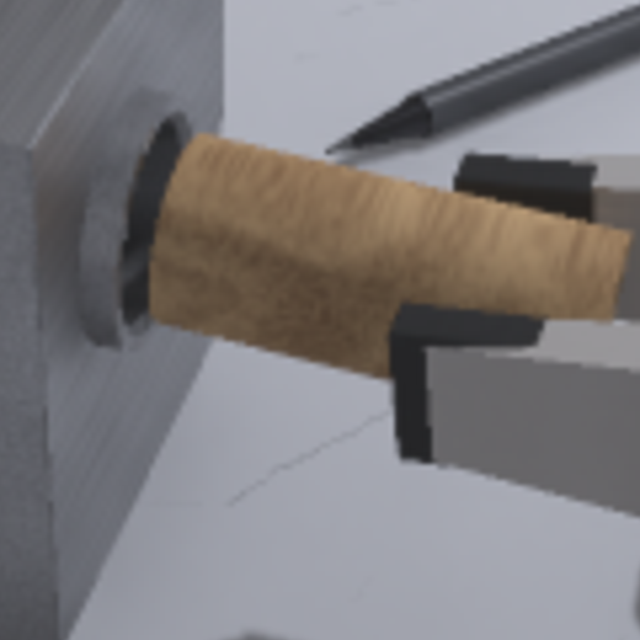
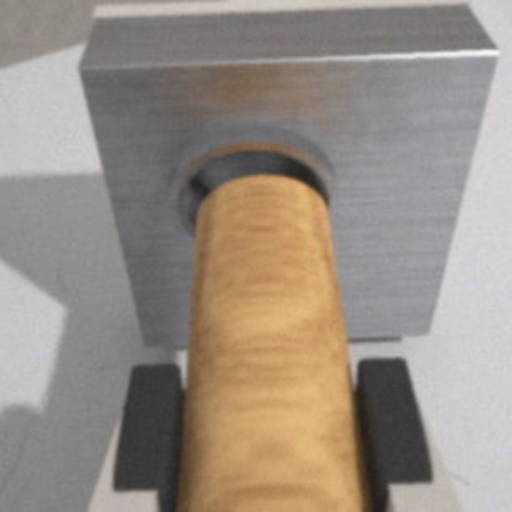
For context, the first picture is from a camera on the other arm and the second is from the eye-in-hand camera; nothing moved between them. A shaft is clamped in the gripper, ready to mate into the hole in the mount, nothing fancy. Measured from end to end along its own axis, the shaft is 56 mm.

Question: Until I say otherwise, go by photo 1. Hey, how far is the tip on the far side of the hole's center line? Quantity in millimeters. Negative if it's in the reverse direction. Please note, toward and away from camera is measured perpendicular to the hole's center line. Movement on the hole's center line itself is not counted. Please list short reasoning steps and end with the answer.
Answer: Photo 1: tip at x=180, y=228, hole at x=158, y=224
Photo 2: tip at x=262, y=221, hole at x=253, y=207
Let g be the gap along the axis, d the offset away from photo 1's camera, and s the offset downward in photo 1
s ≈ 0.0 mm
In photo 1 it looks 2.9 mm out along the axis: 0.97 g + 0.26 d = 2.9
In photo 2 it looks 1.6 mm across the axis (right is positive): 0.78 d - 0.63 s = 1.6
Solving: g = 2.4 mm, d = 2.1 mm
Final answer: +2.1

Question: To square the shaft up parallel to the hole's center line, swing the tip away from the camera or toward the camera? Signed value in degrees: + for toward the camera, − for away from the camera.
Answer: -1

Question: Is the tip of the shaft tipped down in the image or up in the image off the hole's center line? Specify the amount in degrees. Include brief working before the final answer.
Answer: Tip at x=180, y=228
30 mm back along its center line: x=406, y=283
If it were straight, that would be at x=408, y=274
The difference has a component of 9.3 px down in the image
At about 7.98 px/mm, that's 9.3 / 7.98 = 1.2 mm
Its back end leans asin(1.2 / 30) = 2° that way, so its tip points up in the image
Final answer: Up, 2°

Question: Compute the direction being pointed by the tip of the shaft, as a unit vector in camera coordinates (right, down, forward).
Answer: [-0.95, -0.24, 0.20]

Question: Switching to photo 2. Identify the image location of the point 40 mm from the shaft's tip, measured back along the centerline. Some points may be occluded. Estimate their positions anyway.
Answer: x=271, y=444

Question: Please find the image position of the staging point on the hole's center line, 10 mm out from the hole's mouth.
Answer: x=255, y=248

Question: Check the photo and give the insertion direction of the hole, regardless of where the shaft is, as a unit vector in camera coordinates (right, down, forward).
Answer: [-0.03, -0.59, 0.81]

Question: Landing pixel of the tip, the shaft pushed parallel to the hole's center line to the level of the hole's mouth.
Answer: x=261, y=212

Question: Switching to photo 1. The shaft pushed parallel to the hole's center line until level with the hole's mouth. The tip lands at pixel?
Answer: x=162, y=224

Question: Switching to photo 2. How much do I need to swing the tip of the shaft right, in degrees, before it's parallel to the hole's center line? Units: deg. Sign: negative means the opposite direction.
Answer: -1

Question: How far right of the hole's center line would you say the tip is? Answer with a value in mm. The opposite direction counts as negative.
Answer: +1.6

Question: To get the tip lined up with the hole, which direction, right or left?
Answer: Left
